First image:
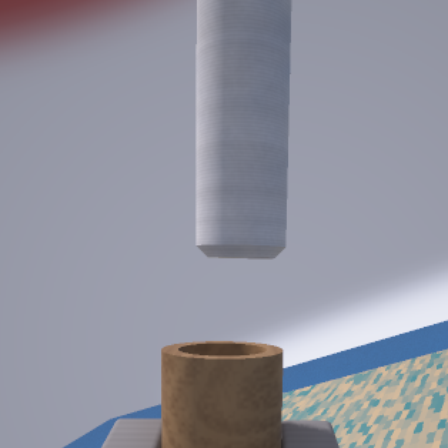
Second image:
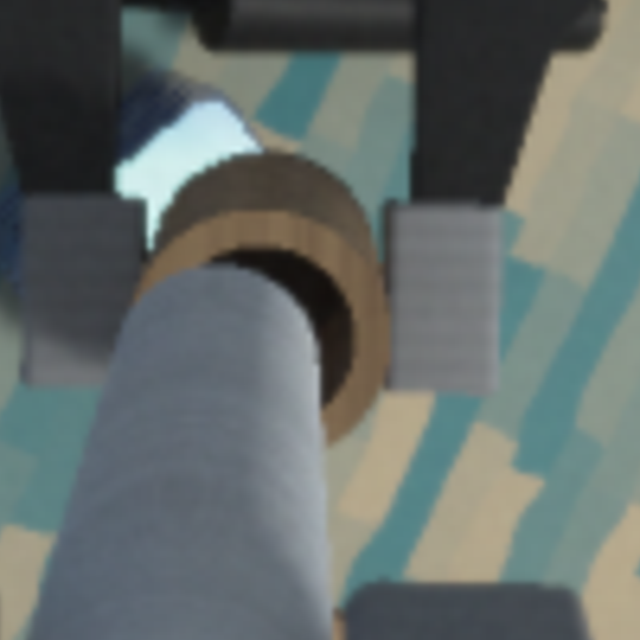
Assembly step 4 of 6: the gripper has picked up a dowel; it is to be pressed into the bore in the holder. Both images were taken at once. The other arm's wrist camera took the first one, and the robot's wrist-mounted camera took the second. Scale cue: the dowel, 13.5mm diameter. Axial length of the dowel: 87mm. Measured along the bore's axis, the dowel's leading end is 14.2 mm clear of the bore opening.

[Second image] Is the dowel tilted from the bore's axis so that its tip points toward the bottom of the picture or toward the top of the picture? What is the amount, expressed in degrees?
0°
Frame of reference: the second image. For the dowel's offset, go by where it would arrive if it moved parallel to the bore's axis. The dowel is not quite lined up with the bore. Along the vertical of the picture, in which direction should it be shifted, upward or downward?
Downward
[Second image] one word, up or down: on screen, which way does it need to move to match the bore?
down
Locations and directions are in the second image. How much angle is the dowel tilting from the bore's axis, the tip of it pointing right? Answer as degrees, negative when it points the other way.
0
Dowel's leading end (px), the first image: [241, 257]
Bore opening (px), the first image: [222, 349]
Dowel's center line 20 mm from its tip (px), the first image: [242, 119]
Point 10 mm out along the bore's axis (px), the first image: [223, 285]
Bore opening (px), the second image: [259, 339]
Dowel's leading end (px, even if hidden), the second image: [217, 359]
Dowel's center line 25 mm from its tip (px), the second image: [204, 462]
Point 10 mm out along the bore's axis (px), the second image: [258, 372]
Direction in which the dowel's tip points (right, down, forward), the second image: [-0.01, -0.17, 0.99]
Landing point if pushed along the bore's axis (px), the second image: [222, 313]
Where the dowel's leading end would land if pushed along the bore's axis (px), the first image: [240, 351]
